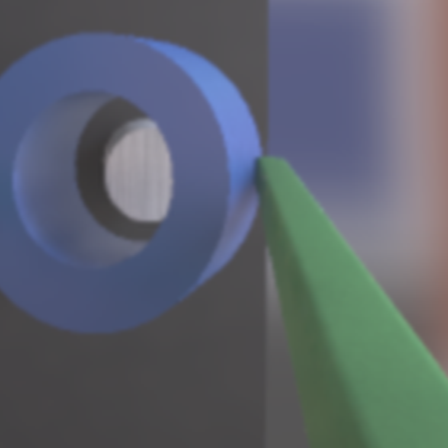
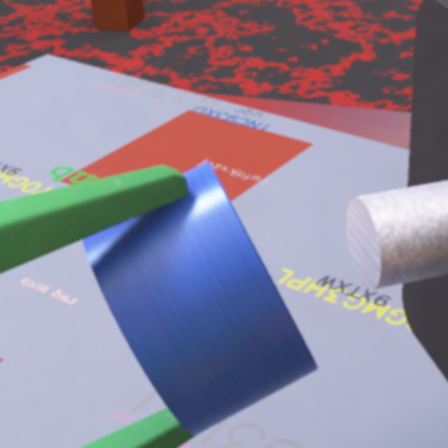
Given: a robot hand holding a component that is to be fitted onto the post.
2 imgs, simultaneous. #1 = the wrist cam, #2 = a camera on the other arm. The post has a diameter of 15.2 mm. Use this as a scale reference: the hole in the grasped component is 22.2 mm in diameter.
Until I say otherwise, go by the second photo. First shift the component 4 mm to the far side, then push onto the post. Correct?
No. That move goes the wrong way. Swing the component's tail end 17° toward the top of the picture and 12° to the near side, pivoting on its leading end. Move the component 4 mm to the near side. Then slide it straight on.
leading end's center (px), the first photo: [141, 165]
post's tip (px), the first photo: [150, 174]
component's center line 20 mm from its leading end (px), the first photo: [95, 176]
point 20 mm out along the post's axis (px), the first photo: [158, 187]
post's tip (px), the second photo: [362, 243]
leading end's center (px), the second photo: [264, 265]
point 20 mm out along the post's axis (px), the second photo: [243, 267]
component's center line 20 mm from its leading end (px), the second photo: [152, 324]
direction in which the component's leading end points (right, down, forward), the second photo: [0.88, -0.47, 0.08]
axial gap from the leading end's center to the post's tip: 16 mm
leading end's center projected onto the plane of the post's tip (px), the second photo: [356, 247]
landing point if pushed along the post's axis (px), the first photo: [137, 156]
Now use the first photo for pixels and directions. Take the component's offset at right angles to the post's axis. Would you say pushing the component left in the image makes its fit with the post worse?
Yes
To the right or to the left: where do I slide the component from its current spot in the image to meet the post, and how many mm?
To the right, 2 mm
